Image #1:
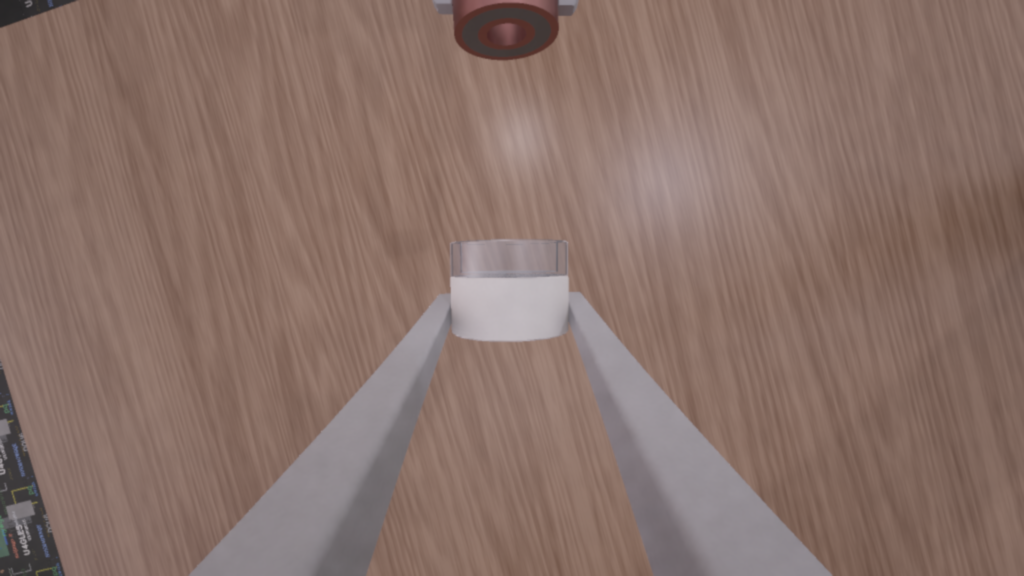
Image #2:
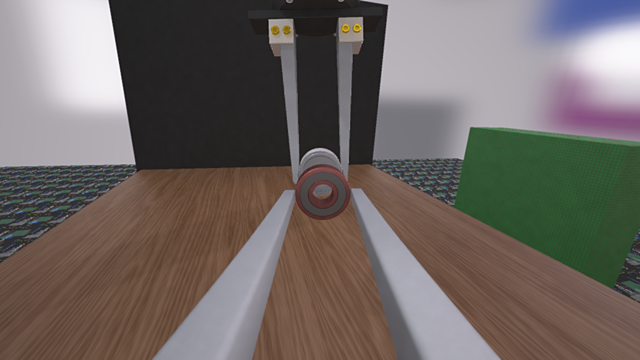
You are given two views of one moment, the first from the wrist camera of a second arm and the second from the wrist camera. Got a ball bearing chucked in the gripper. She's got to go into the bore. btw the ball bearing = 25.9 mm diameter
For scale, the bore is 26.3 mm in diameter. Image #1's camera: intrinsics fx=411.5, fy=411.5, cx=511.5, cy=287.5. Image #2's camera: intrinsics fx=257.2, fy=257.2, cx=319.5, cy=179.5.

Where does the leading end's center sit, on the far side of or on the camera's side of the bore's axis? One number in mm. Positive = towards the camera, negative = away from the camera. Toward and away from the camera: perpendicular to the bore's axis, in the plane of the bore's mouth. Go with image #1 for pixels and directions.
5
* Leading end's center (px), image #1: (506,35)
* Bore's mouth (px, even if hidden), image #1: (508,242)
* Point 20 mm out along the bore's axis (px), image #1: (507,166)
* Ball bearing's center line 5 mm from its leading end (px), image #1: (505,14)
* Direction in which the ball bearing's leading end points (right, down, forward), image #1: [0.05, 1.00, 0.07]
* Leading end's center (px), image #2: (322,189)
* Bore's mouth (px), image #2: (320,175)
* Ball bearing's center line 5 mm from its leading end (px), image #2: (322,192)
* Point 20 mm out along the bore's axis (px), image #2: (321,183)
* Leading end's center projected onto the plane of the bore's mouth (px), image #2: (320,167)
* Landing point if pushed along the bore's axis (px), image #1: (509,241)
